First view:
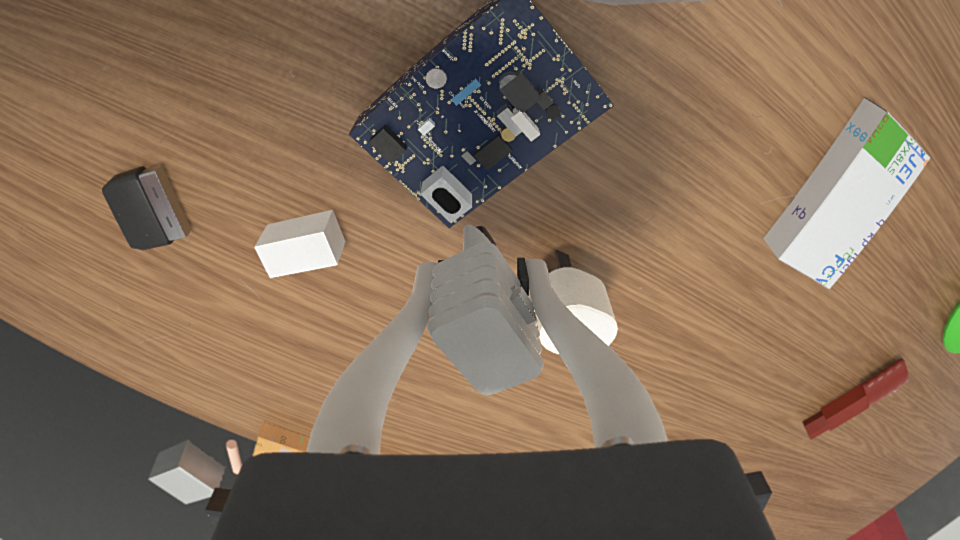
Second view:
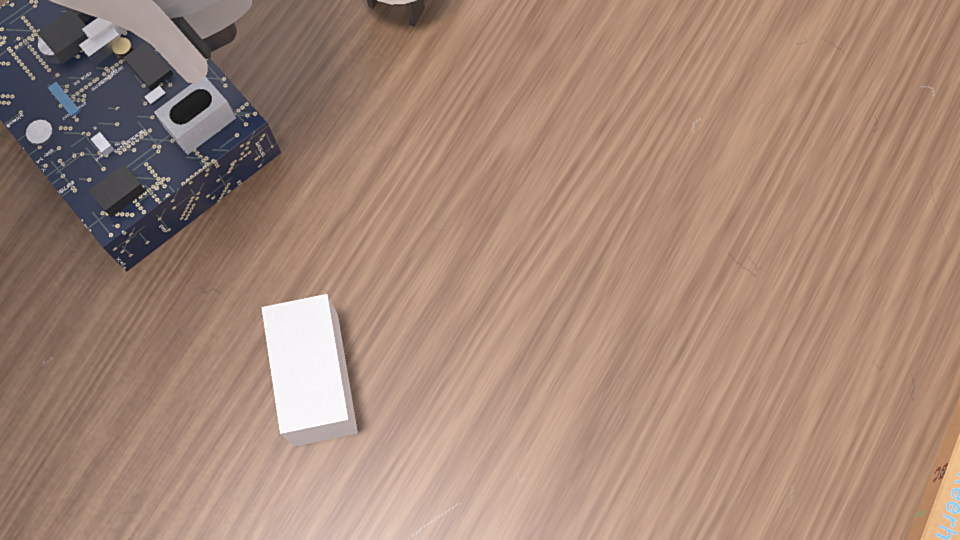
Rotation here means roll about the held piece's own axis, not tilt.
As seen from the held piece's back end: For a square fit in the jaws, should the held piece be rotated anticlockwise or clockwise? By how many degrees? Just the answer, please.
Clockwise, 28.0°
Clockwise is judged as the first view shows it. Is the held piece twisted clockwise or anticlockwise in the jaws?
Anticlockwise
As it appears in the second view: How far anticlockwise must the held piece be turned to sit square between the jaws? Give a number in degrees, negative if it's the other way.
-28.0
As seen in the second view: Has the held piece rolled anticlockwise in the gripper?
Yes
